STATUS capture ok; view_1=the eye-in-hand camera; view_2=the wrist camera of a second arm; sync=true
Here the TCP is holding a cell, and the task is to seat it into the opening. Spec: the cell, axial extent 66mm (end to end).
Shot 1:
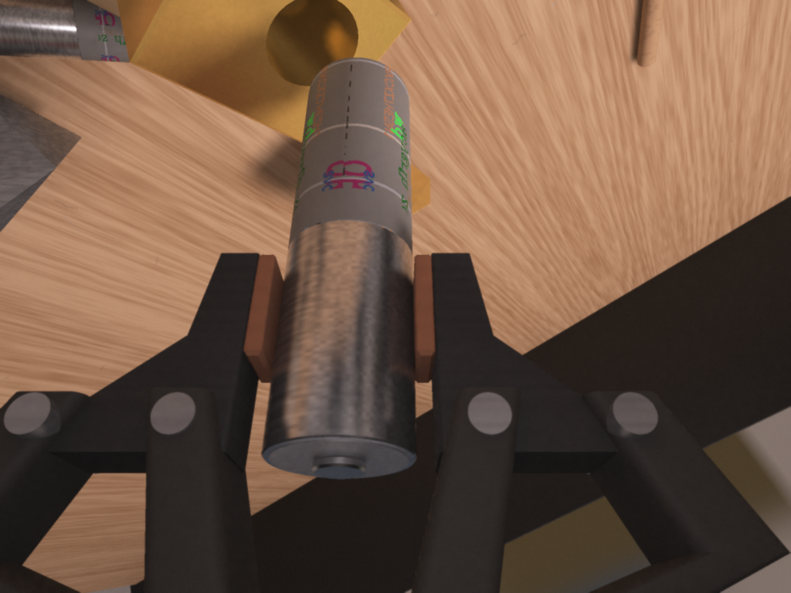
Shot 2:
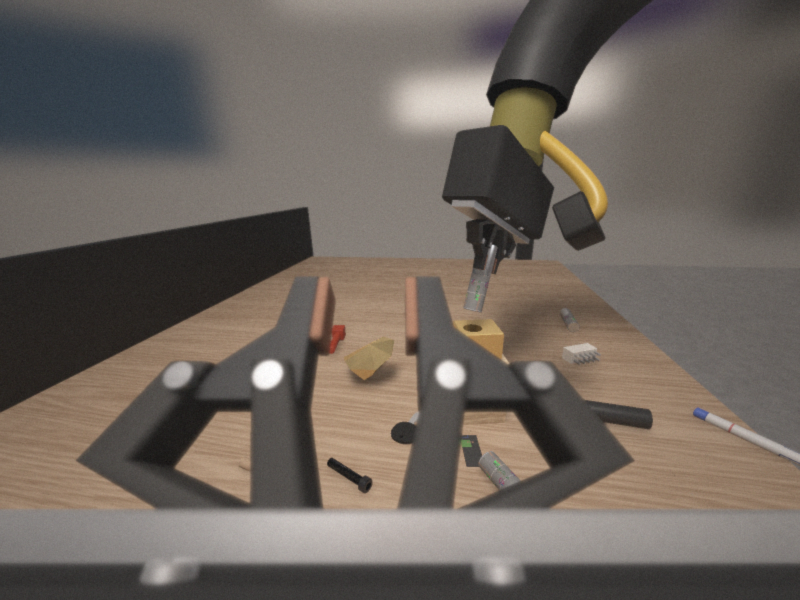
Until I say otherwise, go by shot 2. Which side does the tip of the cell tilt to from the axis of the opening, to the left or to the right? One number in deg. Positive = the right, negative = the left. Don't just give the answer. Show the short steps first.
Tip at (472, 310)
30 mm back along its center line: (479, 280)
If it were straight, that would be at (473, 281)
The difference has a component of 5.6 px to the right
At about 1.07 px/mm, that's 5.6 / 1.07 = 5.2 mm
Its rear end leans asin(5.2 / 30) = 10° that way, so its tip points to the left
Answer: -10

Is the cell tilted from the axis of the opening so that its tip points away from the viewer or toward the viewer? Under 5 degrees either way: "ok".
toward

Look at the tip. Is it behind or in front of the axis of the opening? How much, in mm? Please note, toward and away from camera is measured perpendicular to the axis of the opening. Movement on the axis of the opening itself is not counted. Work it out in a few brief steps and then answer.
Shot 2: tip at (472, 310), opening at (472, 328)
Shot 1: tip at (359, 101), opening at (313, 43)
Let g be the gap along the axis, d the offset away from shot 2's camera, and s the offset to the right in shot 2
s ≈ -1.3 mm
In shot 2 it looks 17.2 mm out along the axis: 0.91 g + 0.41 d = 17.2
In shot 1 it looks 2.6 mm across the axis (right is positive): -0.98 d - 0.2 s = 2.6
Solving: g = 20.0 mm, d = -2.4 mm
Answer: 2.4 mm in front
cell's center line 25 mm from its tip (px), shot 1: (353, 205)
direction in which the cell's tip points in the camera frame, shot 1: [0.00, -0.85, 0.53]
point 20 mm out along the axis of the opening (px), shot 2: (473, 309)
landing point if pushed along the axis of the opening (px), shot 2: (471, 328)
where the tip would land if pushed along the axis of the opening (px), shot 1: (326, 40)
